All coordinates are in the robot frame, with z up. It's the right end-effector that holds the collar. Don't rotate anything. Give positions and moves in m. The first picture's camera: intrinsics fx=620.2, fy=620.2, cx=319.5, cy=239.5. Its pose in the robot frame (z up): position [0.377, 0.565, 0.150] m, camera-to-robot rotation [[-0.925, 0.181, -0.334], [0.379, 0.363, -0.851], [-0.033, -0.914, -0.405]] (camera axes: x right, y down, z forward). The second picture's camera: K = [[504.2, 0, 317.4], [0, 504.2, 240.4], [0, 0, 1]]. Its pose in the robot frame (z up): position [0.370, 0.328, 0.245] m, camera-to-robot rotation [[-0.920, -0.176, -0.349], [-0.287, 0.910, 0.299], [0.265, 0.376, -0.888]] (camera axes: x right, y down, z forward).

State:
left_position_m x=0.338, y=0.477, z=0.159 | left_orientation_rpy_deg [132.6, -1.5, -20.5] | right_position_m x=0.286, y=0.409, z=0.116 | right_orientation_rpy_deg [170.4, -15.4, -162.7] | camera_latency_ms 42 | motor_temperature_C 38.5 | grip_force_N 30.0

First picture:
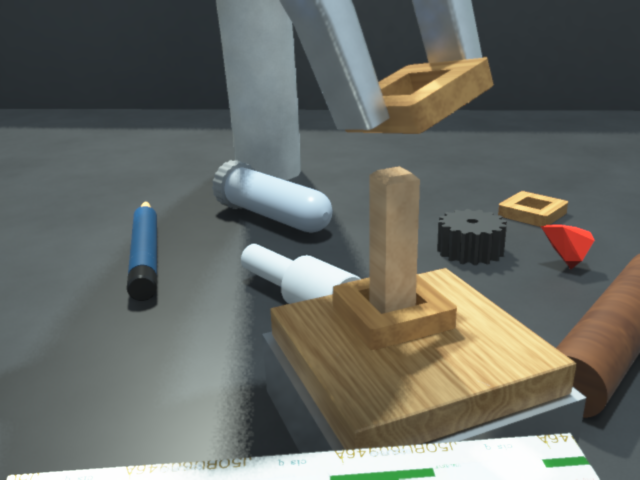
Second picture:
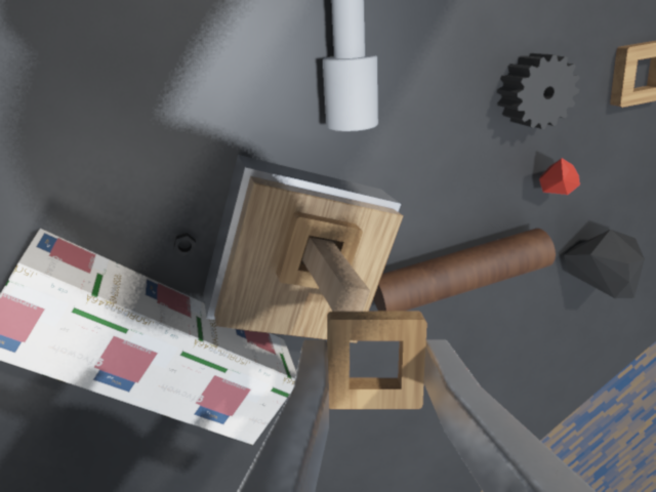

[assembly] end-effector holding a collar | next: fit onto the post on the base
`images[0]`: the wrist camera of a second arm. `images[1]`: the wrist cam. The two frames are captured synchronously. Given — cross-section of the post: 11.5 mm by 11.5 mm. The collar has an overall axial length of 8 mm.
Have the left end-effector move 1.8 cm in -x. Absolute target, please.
x=0.320, y=0.477, z=0.159
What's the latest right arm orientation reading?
[170.4, -15.4, -162.7]
